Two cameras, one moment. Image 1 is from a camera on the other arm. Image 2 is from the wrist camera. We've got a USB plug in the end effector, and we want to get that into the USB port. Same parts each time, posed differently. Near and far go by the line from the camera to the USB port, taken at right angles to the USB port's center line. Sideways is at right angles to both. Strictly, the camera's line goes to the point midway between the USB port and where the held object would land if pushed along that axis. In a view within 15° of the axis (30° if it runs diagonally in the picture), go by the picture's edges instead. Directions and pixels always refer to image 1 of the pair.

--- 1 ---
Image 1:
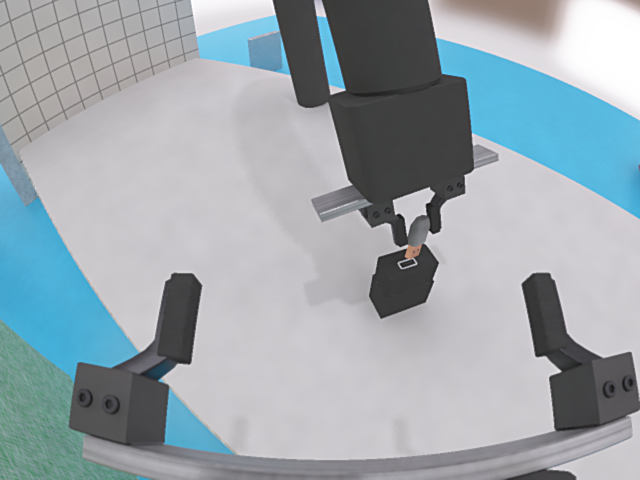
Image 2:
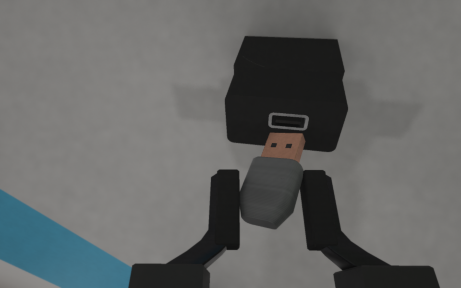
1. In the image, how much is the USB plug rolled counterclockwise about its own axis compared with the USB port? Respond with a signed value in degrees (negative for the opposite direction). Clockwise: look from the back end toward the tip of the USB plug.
19.2
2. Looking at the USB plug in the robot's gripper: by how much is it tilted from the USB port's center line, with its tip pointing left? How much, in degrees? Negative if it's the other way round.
0.4
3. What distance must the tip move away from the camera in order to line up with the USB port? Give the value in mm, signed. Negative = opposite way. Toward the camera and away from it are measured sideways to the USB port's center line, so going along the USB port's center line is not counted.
1.7
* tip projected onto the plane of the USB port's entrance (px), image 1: [409, 265]
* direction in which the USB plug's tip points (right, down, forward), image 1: [-0.11, 0.84, 0.53]
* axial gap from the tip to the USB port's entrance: 11.5 mm

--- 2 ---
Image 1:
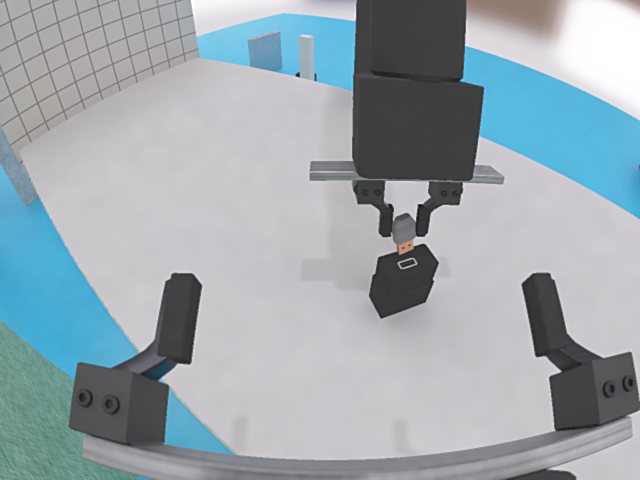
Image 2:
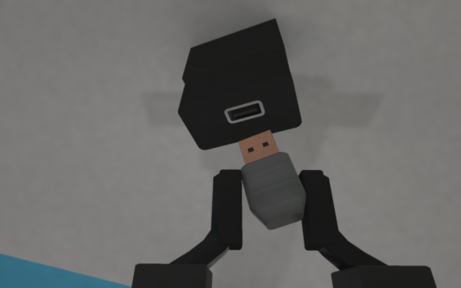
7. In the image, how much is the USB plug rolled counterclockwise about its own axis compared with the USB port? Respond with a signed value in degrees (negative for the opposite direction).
0.2
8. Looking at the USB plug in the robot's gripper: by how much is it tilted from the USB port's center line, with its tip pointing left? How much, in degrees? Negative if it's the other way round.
-12.8
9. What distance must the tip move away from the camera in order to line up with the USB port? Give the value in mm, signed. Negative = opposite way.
-1.0
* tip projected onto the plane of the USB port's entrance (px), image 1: [402, 261]
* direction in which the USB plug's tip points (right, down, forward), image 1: [0.21, 0.72, 0.67]
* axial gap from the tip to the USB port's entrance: 12.6 mm

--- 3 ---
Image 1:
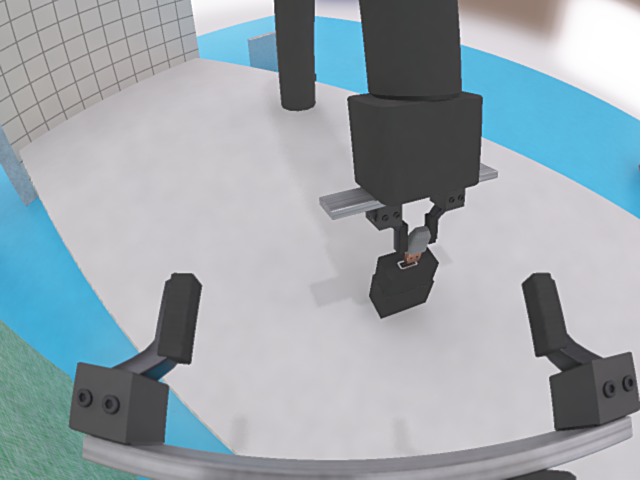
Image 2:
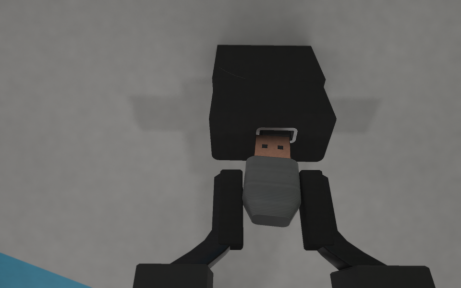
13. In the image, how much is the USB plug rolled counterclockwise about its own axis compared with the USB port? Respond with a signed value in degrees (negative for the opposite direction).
0.0
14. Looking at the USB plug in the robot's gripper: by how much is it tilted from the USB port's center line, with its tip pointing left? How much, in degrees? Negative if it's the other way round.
2.6
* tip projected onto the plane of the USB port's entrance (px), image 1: [410, 263]
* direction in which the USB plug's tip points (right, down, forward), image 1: [-0.07, 0.72, 0.69]
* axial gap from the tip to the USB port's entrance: 3.3 mm

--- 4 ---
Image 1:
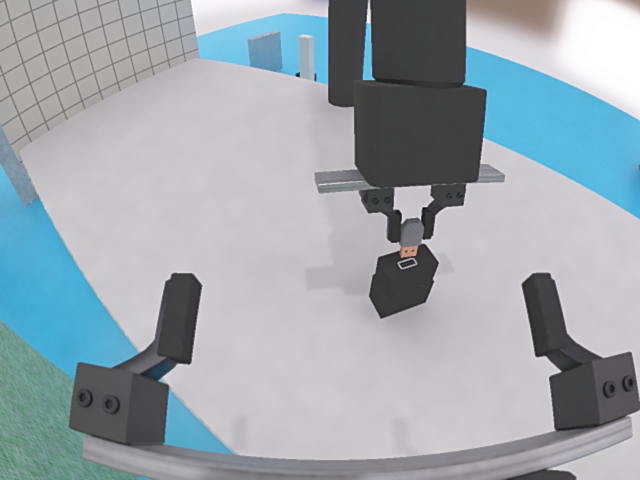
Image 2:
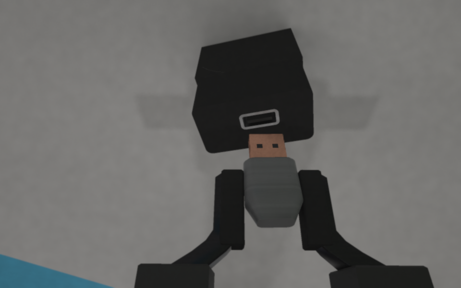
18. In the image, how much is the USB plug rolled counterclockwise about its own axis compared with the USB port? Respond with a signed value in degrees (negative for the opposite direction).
-12.3
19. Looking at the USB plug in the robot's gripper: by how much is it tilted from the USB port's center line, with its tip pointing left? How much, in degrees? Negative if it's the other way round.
-4.2
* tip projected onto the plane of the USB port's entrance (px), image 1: [405, 263]
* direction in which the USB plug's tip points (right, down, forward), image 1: [0.04, 0.75, 0.66]
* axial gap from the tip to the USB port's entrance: 9.8 mm

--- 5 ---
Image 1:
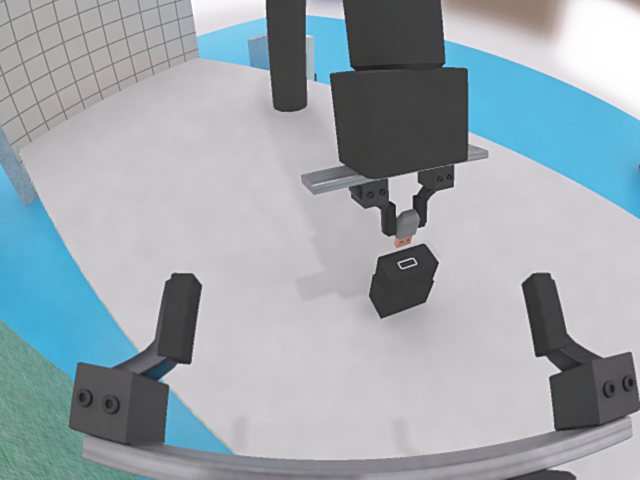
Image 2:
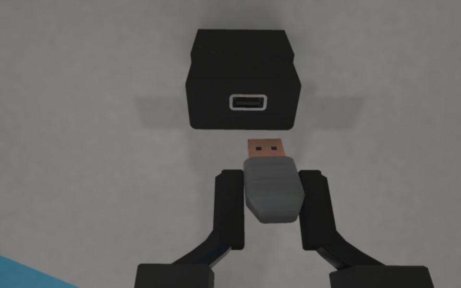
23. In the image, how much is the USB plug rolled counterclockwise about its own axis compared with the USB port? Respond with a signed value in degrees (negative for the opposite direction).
0.5
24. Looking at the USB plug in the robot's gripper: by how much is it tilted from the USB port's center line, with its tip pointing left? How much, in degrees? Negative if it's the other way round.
-0.1
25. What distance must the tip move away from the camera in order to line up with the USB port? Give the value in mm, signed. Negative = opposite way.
-0.8
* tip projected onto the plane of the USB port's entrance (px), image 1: [398, 260]
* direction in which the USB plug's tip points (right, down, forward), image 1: [0.02, 0.63, 0.77]
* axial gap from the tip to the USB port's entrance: 18.6 mm
